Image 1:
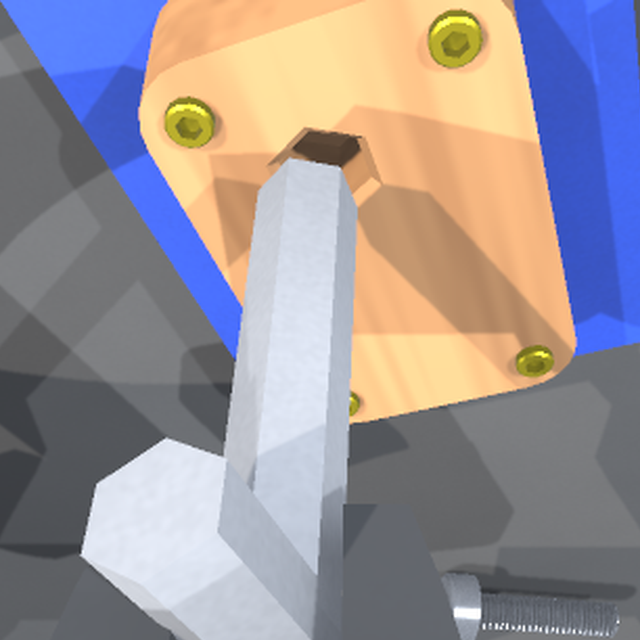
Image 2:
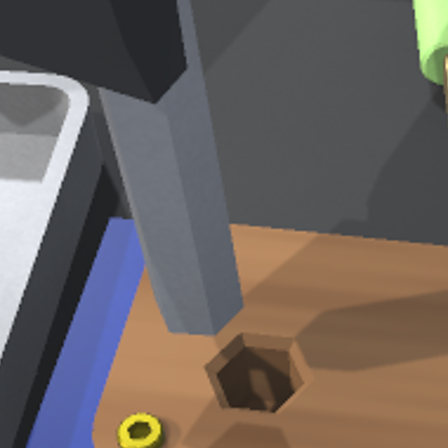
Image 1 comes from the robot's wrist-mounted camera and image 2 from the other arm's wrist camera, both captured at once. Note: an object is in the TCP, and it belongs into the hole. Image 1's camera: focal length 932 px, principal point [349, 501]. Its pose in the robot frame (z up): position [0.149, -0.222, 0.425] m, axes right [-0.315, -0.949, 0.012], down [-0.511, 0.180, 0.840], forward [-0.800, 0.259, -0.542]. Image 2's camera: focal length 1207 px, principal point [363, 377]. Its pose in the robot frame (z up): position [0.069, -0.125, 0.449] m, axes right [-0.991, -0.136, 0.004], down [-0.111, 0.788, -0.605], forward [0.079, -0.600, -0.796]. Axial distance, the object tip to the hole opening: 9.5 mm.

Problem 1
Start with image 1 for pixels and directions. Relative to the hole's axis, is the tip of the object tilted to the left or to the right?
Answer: right
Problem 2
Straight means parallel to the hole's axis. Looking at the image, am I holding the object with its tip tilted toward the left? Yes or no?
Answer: No
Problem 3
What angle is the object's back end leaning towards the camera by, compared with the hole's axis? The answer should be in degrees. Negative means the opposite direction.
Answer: 1
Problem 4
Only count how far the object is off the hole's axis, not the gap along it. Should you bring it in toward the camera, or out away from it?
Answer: Out away from it
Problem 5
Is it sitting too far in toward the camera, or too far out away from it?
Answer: Too far in toward the camera
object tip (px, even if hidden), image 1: [308, 195]
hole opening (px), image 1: [325, 176]
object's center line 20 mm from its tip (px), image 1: [294, 357]
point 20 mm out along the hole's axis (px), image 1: [325, 320]
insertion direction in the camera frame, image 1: [-0.01, -0.84, 0.54]
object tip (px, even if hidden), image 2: [200, 306]
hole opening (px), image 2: [259, 372]
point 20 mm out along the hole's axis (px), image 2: [245, 243]
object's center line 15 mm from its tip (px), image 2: [177, 203]
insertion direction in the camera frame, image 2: [0.00, 0.61, 0.80]
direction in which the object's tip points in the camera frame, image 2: [0.03, 0.58, 0.81]
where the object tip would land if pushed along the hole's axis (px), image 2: [209, 364]
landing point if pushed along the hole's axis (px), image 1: [309, 130]
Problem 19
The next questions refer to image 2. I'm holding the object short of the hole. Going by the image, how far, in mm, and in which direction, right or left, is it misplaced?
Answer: 5 mm, left
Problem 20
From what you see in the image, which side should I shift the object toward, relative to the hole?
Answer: The right
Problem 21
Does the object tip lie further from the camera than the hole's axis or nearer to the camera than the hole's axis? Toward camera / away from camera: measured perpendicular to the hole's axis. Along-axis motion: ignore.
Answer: further
